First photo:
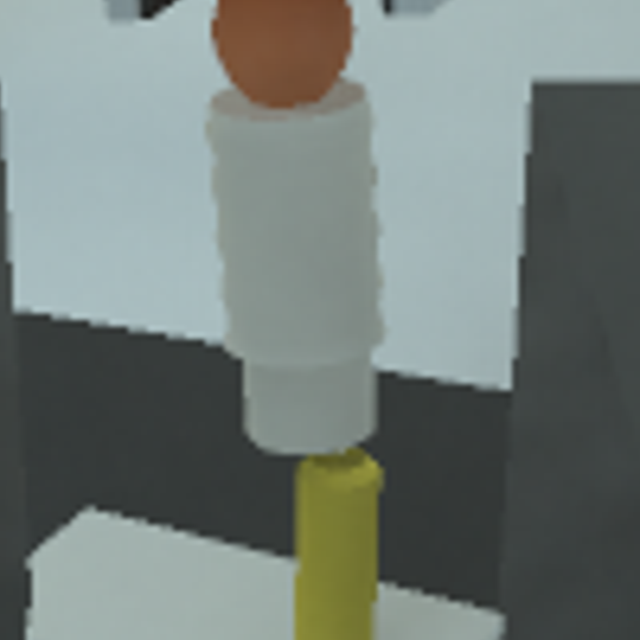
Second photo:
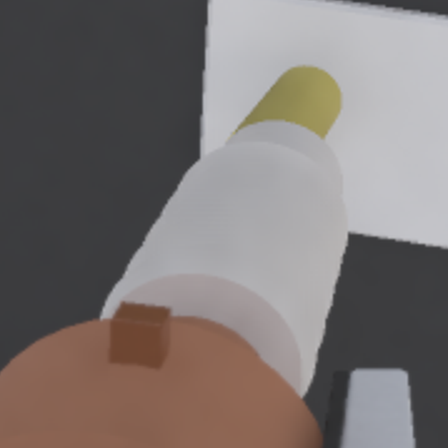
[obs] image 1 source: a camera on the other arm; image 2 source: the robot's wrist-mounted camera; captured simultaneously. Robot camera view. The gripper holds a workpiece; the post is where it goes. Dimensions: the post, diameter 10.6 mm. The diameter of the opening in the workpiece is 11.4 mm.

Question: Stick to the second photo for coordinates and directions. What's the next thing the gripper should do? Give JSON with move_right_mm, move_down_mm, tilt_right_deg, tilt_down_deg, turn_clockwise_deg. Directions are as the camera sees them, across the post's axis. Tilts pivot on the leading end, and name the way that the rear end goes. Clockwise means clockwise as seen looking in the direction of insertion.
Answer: {"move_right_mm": -3.7, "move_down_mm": -0.1, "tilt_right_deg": -5, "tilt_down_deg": 0, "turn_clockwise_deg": 0}
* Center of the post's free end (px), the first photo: (338, 457)
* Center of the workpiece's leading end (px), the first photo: (312, 429)
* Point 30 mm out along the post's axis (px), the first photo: (342, 238)
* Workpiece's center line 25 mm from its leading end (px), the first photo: (298, 244)
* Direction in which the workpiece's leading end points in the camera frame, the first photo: [0.08, 0.90, 0.43]
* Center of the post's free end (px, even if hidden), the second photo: (256, 169)
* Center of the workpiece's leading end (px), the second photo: (278, 180)
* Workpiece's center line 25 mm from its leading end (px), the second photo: (239, 272)
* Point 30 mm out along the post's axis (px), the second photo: (180, 274)
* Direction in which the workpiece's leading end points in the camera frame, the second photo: [0.04, -0.32, 0.94]
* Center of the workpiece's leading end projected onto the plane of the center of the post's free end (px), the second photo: (284, 171)
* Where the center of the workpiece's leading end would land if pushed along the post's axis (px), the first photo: (311, 452)
